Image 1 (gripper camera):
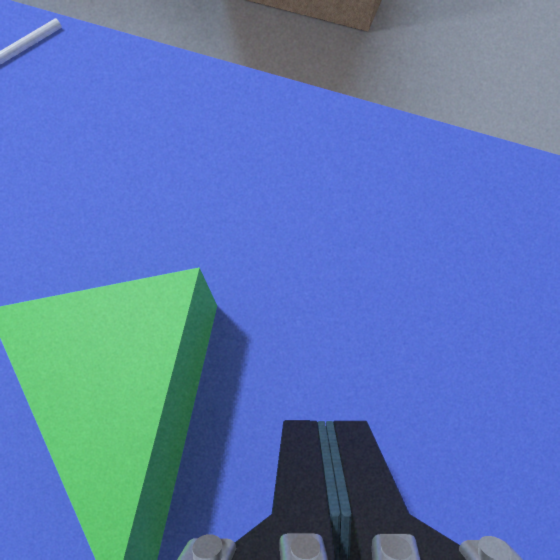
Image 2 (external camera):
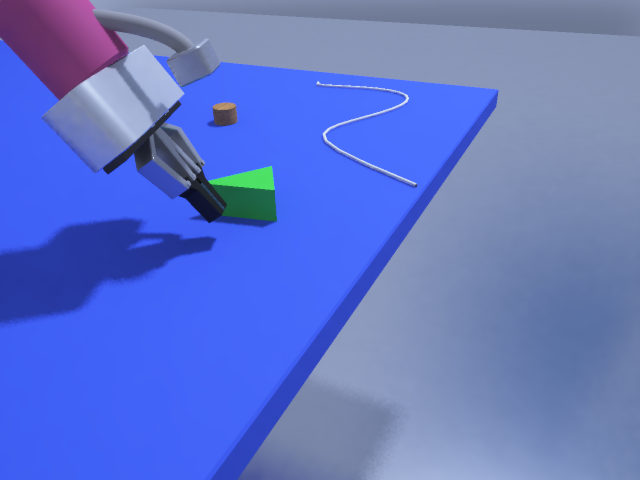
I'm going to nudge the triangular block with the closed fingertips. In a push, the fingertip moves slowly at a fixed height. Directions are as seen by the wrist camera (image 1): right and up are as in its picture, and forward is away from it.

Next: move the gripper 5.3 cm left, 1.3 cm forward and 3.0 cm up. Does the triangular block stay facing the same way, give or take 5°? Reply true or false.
false

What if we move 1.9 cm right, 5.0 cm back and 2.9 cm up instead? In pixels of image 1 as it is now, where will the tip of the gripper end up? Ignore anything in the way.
[501, 375]
